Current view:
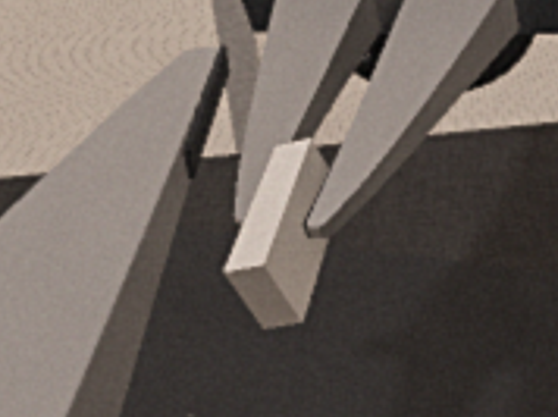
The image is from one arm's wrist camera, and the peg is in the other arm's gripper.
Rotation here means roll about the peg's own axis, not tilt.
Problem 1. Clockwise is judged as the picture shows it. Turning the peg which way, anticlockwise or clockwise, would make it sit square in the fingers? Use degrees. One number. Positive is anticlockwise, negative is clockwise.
-11.3
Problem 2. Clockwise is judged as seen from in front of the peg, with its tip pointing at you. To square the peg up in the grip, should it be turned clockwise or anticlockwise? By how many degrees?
clockwise, 11.3°
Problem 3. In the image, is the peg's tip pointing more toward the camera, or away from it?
toward
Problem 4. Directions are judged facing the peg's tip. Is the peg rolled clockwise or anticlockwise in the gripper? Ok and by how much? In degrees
anticlockwise, 11.3°
